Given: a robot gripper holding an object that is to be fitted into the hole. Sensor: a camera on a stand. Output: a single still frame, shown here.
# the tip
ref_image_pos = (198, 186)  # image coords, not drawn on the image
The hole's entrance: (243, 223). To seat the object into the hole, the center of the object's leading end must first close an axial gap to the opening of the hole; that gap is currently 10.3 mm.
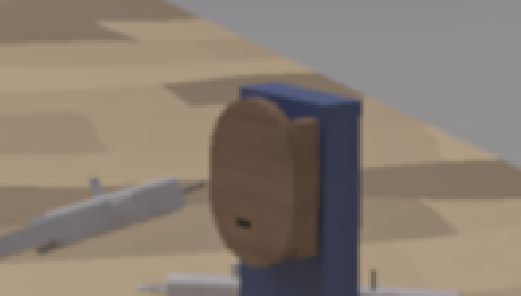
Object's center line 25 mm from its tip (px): (114, 212)
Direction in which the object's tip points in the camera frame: [0.68, -0.16, 0.71]
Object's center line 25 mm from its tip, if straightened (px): (103, 201)
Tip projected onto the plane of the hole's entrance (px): (235, 180)

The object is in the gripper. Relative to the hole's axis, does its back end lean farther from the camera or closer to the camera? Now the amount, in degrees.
6 degrees closer

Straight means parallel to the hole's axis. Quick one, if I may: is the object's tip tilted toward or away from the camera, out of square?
Away

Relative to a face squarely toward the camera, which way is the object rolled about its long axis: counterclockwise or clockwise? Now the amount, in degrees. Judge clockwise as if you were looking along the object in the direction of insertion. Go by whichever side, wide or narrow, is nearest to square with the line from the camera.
Hard to tell from this view: somewhere between 8 degrees clockwise and 38 degrees counterclockwise. I'd look again from closer, or from another side.

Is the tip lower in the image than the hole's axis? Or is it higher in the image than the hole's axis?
Higher

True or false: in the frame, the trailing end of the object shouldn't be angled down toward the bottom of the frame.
True

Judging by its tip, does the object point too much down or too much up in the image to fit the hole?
up

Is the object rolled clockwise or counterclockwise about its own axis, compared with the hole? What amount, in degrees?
Can't tell exactly from this view: probably between 16 degrees counterclockwise and 62 degrees counterclockwise. A closer look or another angle would help.
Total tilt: 9 degrees
